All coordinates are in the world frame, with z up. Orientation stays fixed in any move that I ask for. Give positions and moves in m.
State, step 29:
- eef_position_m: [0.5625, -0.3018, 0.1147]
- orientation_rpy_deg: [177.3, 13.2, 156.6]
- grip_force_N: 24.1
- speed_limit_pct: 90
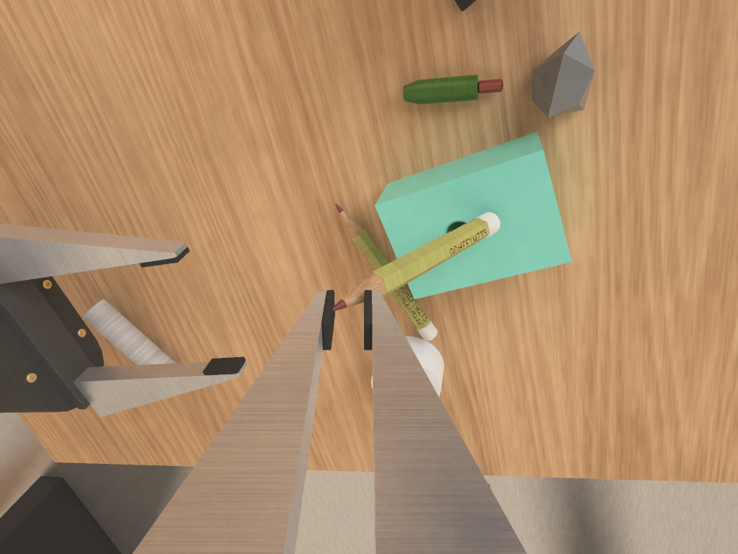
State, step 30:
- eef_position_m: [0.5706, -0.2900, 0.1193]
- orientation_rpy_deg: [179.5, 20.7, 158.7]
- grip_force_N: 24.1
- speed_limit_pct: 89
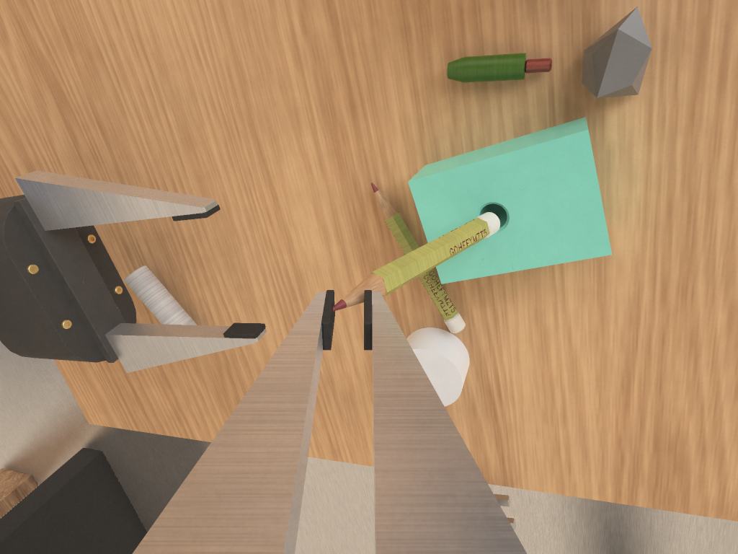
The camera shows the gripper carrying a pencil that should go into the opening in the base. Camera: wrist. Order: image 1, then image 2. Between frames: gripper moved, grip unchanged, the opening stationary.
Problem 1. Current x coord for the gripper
0.5706 m
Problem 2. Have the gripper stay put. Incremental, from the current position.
[0.0000, 0.0000, 0.0000]
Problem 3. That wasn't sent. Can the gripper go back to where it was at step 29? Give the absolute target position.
[0.5625, -0.3018, 0.1147]
